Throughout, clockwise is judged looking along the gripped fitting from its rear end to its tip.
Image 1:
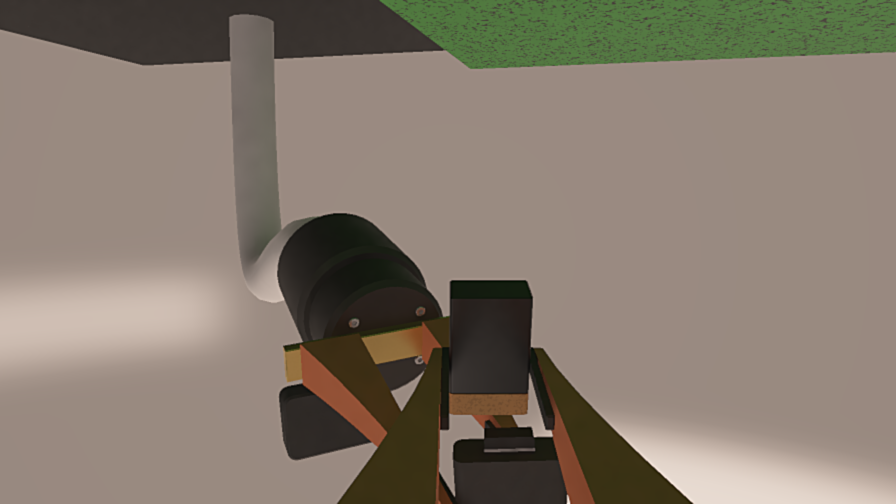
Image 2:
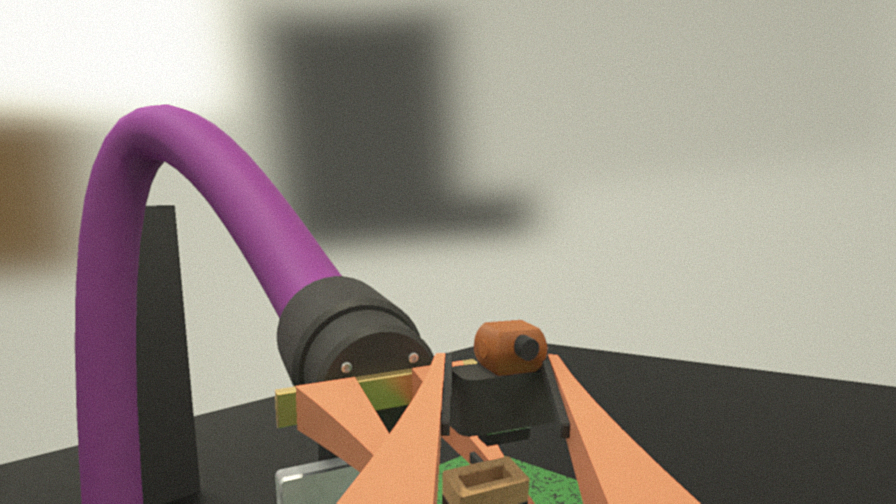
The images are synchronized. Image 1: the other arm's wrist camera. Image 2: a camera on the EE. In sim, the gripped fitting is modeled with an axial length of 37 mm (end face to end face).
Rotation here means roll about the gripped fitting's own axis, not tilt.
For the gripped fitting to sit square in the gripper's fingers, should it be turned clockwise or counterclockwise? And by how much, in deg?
Clockwise, 27°

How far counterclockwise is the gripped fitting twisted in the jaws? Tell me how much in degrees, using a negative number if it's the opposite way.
27
